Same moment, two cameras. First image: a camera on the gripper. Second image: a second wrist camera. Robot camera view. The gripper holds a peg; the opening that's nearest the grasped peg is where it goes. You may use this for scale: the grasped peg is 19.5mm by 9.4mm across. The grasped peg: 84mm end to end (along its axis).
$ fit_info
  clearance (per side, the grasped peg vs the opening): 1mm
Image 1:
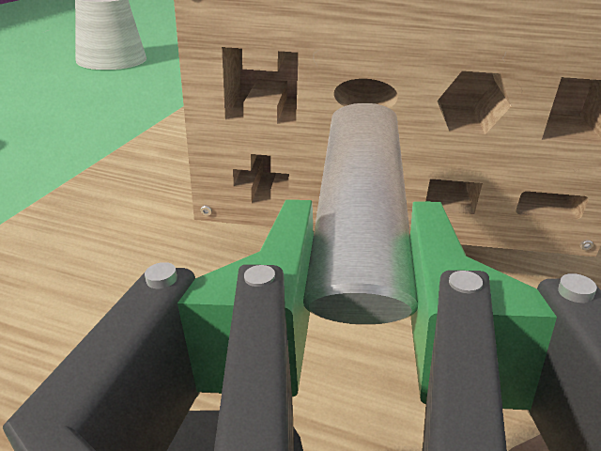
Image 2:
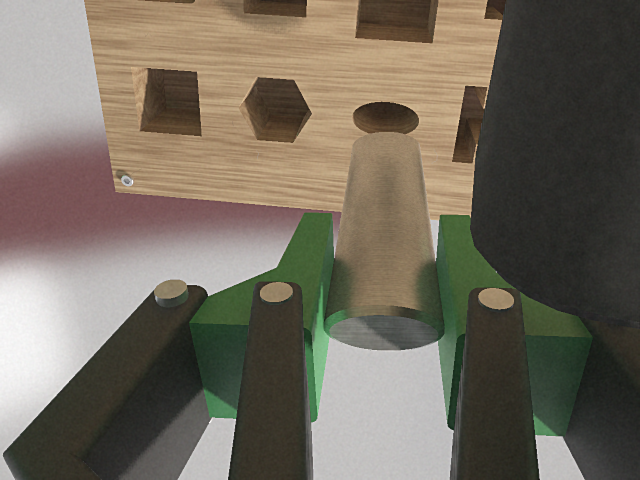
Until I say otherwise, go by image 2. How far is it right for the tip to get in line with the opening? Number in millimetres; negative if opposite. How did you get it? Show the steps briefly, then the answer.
Tip at x=386, y=146, opening at x=385, y=119
Gap along the axis ≈ 21.4 mm
Pushed straight in, it lands at x=386, y=122
Its miss has a component of 1.1 px right
Scale that way ≈ 3.11 px/mm
Offset = 1.1 / 3.11 = 0.4 mm
Final answer: -0.4
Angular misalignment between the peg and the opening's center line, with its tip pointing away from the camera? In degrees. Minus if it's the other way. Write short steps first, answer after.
If it were straight, the peg would be seen about 21° from end-on
It's seen about 20° from end-on
Its back end leans 21 - 20 = 1° closer to the camera, so its tip points farther from the camera
Final answer: 1
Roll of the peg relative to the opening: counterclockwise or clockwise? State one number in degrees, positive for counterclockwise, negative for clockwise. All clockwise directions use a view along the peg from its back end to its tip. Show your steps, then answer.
Across its tip, its midline runs from x=357, y=146 to x=415, y=146
Matched to the opening, that would run from x=357, y=143 to x=415, y=148
So it's rolled about 5° counterclockwise
Final answer: 5
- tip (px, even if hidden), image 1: x=364, y=116
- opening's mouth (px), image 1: x=365, y=95
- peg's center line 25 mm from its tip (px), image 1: x=363, y=153
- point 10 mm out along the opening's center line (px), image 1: x=365, y=106
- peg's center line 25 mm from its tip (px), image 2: x=385, y=181
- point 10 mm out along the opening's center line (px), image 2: x=385, y=129
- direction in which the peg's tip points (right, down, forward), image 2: [0.10, -0.50, 0.86]
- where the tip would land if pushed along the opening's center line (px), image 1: x=364, y=92
